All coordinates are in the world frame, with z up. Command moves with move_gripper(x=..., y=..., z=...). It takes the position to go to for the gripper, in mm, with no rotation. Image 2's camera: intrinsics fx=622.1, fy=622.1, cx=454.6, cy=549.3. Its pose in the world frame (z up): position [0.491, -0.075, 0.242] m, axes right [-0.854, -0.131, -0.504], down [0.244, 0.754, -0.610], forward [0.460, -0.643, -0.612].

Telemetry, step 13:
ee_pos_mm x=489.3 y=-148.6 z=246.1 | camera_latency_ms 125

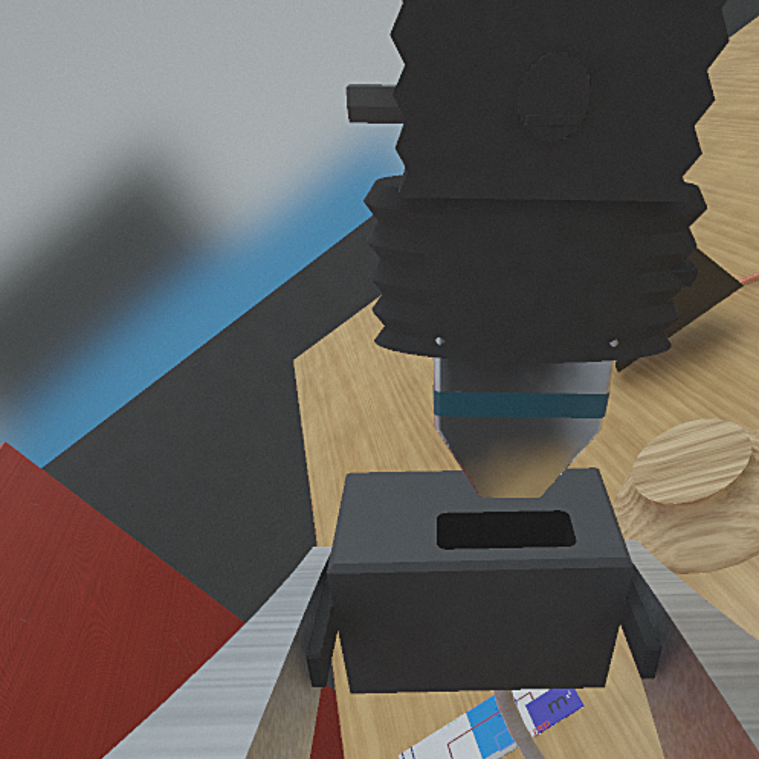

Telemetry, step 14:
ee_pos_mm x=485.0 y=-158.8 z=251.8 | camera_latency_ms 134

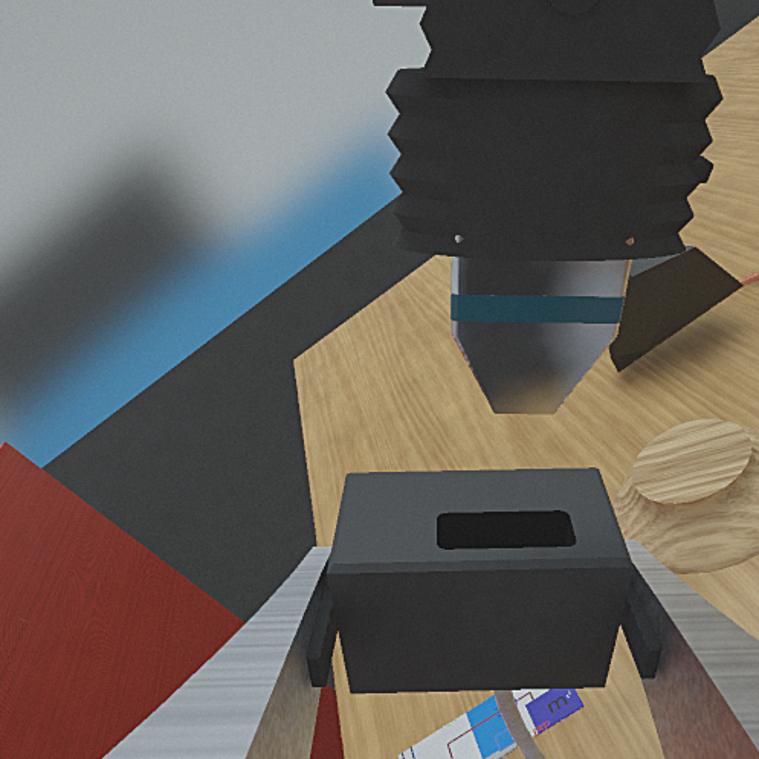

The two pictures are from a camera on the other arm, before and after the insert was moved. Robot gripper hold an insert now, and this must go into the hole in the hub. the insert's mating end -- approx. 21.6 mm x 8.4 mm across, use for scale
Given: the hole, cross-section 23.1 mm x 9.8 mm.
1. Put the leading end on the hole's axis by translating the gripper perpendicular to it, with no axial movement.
move_gripper(x=486.3, y=-157.1, z=252.8)

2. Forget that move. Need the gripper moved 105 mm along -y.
move_gripper(x=485.0, y=-263.8, z=251.8)

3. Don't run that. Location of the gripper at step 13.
x=489.3 y=-148.6 z=246.1

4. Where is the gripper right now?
x=485.0 y=-158.8 z=251.8
